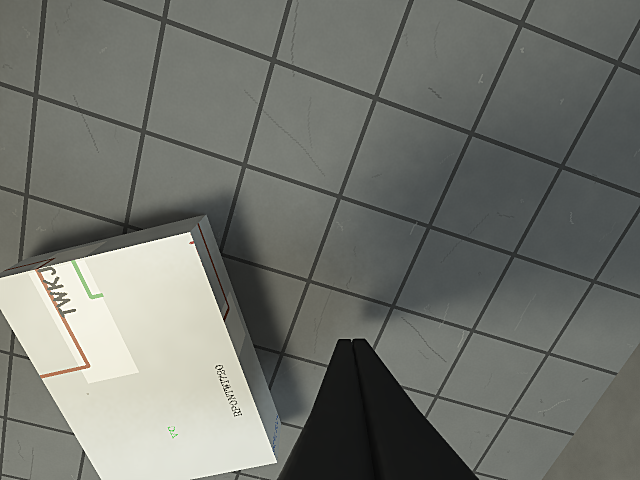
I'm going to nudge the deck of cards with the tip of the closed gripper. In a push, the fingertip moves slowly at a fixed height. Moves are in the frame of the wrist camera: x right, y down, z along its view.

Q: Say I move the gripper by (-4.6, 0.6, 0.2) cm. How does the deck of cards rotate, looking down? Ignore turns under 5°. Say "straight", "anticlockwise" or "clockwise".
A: straight

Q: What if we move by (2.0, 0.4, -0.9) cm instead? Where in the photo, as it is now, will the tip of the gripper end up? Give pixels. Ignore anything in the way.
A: (424, 369)

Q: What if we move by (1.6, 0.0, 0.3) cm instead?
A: (402, 344)

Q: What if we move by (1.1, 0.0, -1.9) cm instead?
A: (400, 366)

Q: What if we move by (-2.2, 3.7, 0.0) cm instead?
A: (280, 465)

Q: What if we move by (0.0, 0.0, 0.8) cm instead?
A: (349, 340)
